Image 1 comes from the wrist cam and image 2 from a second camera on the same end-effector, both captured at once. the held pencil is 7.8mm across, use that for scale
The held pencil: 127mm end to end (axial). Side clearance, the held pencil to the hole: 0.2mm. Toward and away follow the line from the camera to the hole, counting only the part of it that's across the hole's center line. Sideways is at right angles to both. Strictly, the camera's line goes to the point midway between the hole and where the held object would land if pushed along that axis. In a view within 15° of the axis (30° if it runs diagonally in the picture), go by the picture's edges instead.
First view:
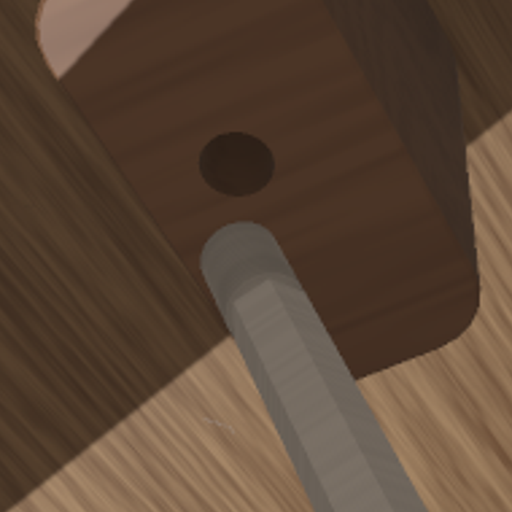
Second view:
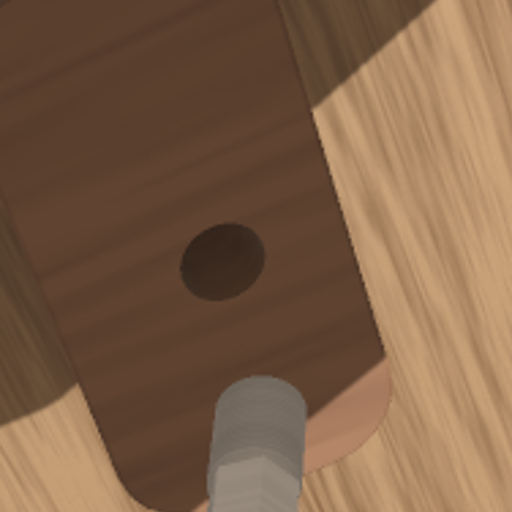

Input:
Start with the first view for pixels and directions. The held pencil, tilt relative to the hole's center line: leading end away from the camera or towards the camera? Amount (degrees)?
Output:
Away, 9°

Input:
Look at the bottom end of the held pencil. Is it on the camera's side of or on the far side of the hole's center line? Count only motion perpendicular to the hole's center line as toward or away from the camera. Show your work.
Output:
The first view: leading end at (237, 253), hole at (236, 164)
The second view: leading end at (261, 406), hole at (222, 262)
Let g be the gap along the axis, d the offset away from the first view's camera, and s the offset to the right in the first view
s ≈ 0.9 mm
In the first view it looks 8.6 mm out along the axis: 0.54 g + 0.84 d = 8.6
In the second view it looks 12.9 mm out along the axis: 0.49 g - 0.65 d - 0.57 s = 12.9
Solving: g = 22.1 mm, d = -4.0 mm
Final answer: Camera's side

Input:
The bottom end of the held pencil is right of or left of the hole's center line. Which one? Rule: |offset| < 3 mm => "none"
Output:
none

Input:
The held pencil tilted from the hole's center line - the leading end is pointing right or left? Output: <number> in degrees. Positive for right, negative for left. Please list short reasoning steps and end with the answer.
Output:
Leading end at (237, 253)
30 mm back along its center line: (320, 414)
If it were straight, that would be at (220, 458)
The difference has a component of 95.4 px right
At about 11.9 px/mm, that's 95.4 / 11.9 = 8.0 mm
Its tail end leans asin(8.0 / 30) = 15° that way, so its leading end points left
Final answer: -15
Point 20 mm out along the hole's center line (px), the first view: (227, 271)
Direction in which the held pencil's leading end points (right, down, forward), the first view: [-0.28, -0.46, 0.84]
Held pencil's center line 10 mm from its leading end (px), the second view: (255, 472)
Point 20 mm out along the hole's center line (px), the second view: (277, 358)
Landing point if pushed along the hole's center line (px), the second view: (203, 297)
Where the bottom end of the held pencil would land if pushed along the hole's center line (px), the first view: (247, 135)
